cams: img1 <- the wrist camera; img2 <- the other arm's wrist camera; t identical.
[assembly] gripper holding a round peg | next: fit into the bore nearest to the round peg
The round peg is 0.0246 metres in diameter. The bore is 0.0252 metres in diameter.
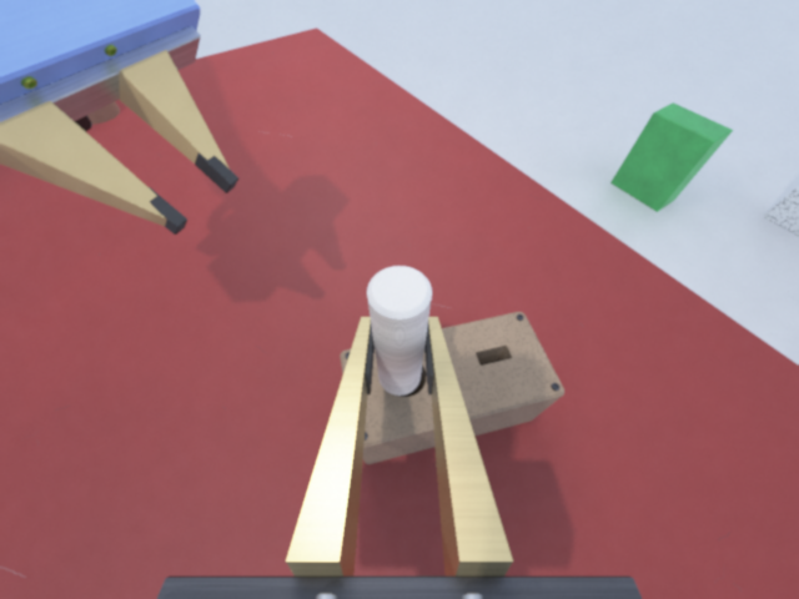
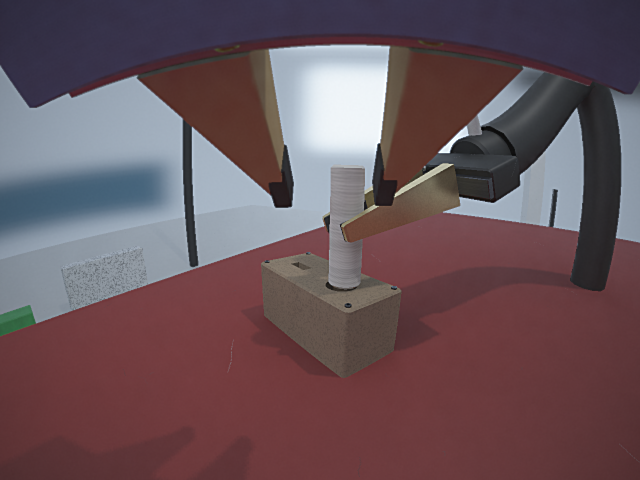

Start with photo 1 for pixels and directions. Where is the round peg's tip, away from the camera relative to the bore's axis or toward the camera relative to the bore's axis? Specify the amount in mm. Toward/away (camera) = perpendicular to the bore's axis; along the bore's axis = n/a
toward, 0.8 mm
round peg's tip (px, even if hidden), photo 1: (399, 375)
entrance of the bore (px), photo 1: (405, 376)
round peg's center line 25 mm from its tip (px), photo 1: (399, 358)
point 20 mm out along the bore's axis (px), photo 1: (406, 362)
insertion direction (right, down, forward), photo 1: [0.00, 0.55, 0.83]
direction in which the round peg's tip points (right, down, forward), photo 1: [0.00, 0.55, 0.83]
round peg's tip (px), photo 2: (344, 283)
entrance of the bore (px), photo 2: (341, 285)
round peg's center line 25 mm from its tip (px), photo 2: (345, 253)
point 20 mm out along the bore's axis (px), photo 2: (342, 260)
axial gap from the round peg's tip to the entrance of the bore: 2.3 mm
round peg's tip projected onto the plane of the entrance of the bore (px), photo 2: (344, 286)
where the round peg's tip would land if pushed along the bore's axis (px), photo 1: (399, 377)
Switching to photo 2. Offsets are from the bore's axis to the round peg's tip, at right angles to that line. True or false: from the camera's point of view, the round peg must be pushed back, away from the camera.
True
